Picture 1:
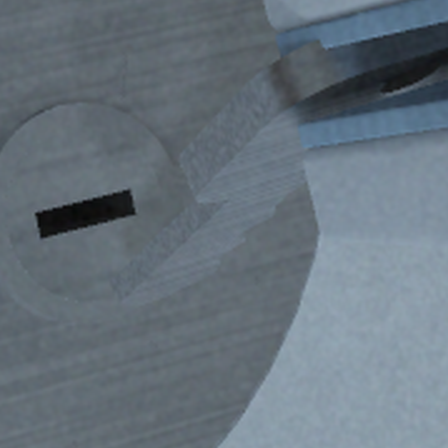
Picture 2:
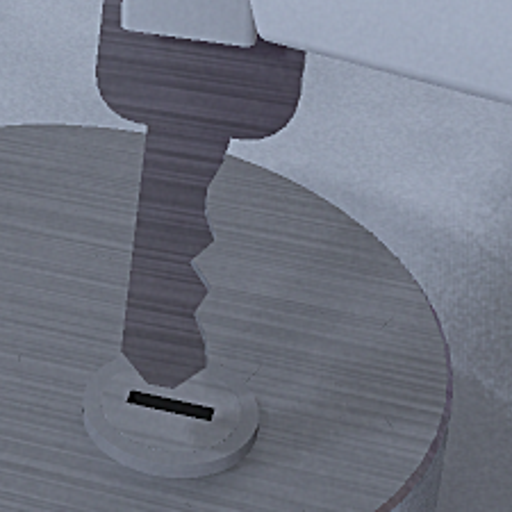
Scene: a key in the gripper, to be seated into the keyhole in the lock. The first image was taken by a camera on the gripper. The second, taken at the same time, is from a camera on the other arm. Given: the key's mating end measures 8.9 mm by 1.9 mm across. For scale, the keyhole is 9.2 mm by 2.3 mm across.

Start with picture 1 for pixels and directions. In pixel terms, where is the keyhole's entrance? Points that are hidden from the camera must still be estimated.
(85, 213)
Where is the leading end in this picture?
(148, 290)
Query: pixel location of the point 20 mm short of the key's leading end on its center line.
(247, 199)
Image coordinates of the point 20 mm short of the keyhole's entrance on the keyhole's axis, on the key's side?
(200, 200)
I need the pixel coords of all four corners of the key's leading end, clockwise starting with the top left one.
(130, 283), (158, 274), (167, 296), (139, 305)
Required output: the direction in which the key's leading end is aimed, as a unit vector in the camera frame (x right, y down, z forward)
[-0.24, 0.27, 0.93]
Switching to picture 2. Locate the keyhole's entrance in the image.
(170, 405)
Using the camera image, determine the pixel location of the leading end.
(161, 383)
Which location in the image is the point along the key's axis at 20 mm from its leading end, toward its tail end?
(183, 199)
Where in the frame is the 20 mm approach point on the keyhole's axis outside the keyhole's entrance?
(182, 256)
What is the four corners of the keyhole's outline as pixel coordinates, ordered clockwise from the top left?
(130, 390), (215, 408), (211, 421), (126, 402)
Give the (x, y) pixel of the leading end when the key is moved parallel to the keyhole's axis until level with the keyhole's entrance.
(157, 445)
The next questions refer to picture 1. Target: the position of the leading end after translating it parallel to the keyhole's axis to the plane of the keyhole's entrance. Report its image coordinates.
(102, 291)
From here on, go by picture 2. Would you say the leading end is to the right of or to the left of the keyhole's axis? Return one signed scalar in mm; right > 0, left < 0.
-1.1
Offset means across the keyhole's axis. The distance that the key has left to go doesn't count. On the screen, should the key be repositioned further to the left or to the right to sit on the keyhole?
It should be repositioned further to the right.
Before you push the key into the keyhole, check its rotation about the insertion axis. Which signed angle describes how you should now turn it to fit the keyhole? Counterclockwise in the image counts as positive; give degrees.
-3°
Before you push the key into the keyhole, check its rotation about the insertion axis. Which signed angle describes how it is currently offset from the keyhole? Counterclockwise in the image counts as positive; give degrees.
+3°
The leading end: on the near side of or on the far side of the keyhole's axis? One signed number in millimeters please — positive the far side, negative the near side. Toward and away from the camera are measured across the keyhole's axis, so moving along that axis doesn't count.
-6.7
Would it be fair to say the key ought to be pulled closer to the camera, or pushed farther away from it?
pushed
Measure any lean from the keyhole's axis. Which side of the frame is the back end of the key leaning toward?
Right
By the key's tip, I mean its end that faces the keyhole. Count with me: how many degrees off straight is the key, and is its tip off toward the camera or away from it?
19 degrees, toward the camera.
